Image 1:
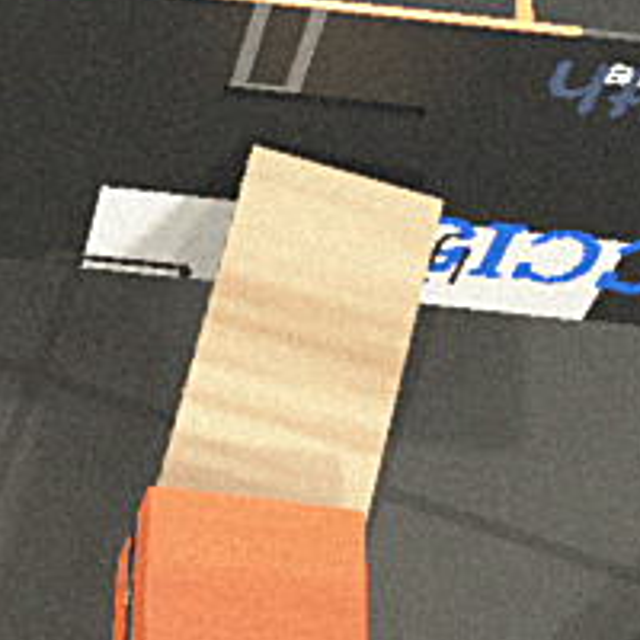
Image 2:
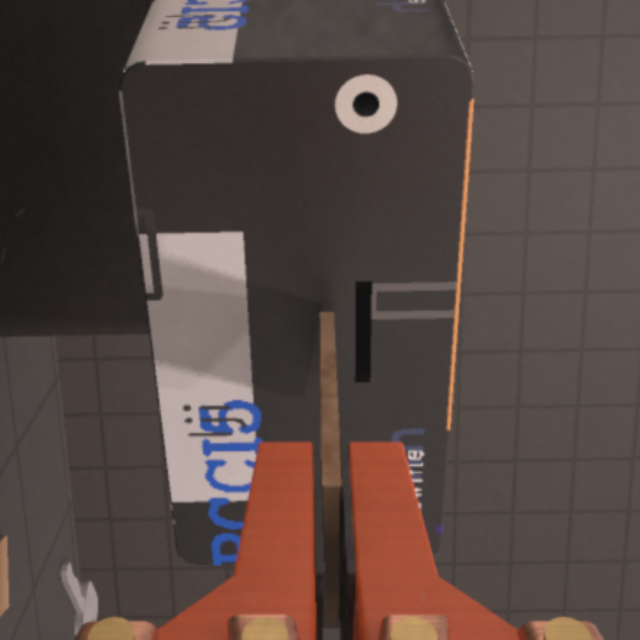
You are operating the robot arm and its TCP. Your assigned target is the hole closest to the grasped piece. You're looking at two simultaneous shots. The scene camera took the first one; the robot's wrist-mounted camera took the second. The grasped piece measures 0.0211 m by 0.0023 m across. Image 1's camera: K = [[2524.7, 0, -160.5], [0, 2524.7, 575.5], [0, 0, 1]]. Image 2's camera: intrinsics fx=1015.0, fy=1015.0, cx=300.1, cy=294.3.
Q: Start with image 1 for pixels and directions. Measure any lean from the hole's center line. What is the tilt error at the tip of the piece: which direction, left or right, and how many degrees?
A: Right, 11°
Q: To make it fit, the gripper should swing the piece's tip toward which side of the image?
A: Left
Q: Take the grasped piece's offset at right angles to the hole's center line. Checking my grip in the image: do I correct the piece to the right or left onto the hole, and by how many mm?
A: Left, 2.5 mm
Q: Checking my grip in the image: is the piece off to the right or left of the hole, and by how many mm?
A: Right, 2.5 mm
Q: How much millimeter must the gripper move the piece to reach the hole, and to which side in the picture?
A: 2.5 mm to the left
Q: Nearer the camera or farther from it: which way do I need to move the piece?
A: Nearer the camera.
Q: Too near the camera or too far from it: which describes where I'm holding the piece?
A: Too far from it.
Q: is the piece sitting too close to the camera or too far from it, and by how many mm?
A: too far from the camera, 7.3 mm
